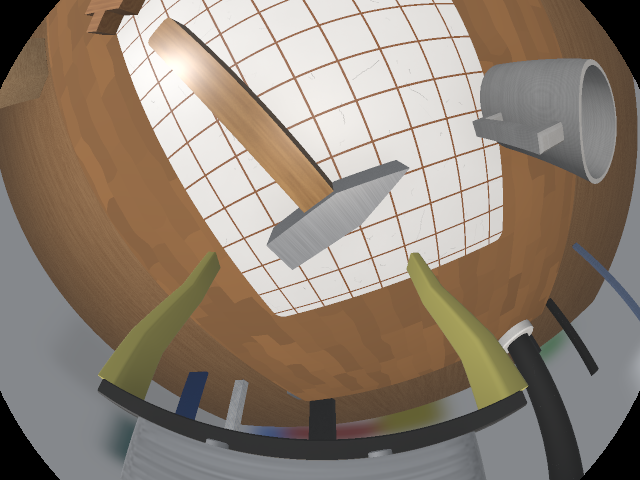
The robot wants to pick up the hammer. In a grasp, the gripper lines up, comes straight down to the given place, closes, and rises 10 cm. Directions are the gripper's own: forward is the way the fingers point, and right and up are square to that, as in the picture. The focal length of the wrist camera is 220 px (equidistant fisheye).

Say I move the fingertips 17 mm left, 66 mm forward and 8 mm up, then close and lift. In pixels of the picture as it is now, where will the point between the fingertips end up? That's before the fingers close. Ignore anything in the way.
(292, 202)

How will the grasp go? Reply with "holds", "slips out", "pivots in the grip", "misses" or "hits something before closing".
hits something before closing

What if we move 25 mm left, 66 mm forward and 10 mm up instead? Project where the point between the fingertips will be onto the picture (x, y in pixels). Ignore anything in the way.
(282, 199)

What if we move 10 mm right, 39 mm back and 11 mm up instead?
(335, 305)

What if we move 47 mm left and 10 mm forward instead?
(232, 251)

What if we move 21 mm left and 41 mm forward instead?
(282, 226)

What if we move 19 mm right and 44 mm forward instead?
(341, 224)

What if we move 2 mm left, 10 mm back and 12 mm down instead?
(306, 292)

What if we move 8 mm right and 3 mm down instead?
(326, 266)
